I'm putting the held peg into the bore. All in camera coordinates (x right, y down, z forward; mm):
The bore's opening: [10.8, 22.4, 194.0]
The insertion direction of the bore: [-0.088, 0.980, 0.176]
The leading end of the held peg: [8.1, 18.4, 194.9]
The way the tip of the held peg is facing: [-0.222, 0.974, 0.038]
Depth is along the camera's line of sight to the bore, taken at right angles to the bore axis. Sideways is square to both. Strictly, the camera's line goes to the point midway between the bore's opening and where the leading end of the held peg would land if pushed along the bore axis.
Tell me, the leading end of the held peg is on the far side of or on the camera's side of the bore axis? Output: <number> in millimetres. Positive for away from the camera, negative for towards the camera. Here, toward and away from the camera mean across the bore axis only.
1.3
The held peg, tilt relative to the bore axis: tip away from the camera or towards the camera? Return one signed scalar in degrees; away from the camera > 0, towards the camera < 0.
-8
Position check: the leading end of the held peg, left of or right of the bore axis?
Left
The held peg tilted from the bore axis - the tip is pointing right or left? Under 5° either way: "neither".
Left
